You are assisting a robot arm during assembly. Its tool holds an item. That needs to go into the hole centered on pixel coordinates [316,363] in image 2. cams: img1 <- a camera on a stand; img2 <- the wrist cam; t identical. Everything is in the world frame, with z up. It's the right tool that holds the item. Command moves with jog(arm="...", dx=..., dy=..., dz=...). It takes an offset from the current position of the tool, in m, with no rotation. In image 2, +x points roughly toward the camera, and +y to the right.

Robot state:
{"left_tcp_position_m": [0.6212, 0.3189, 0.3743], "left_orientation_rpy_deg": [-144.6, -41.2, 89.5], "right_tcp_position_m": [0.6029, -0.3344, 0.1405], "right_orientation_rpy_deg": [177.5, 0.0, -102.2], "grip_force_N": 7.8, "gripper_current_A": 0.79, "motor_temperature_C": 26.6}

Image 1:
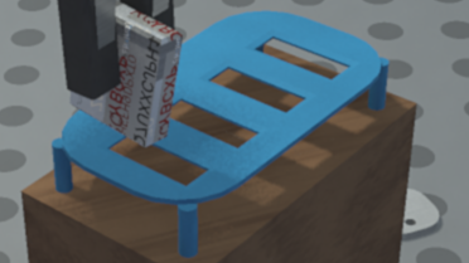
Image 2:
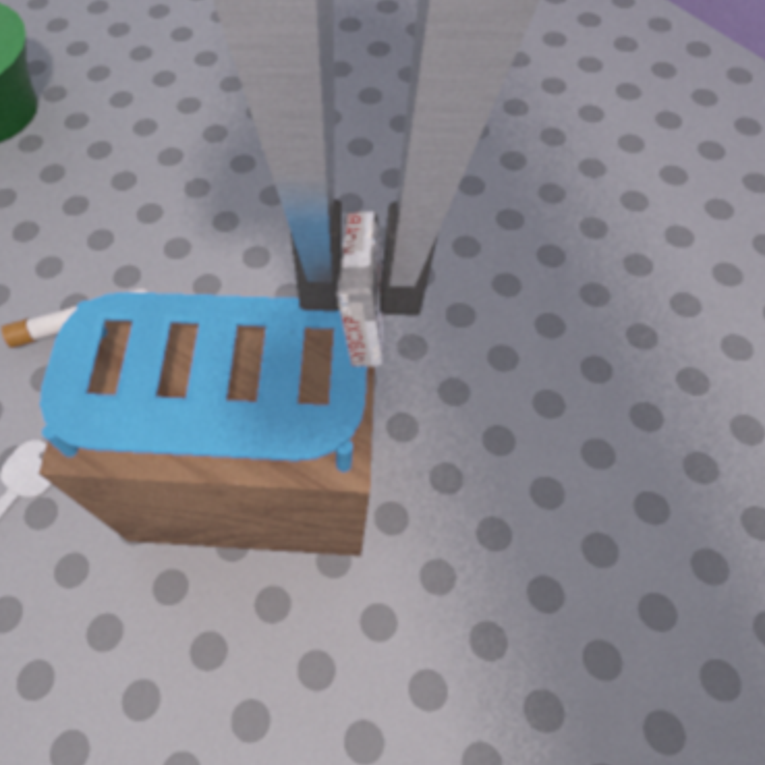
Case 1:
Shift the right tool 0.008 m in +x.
jog(arm="right", dx=0.0080, dy=0.0000, dz=0.0000)
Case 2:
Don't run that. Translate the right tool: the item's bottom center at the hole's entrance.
jog(arm="right", dx=-0.0025, dy=-0.0153, dz=-0.0193)
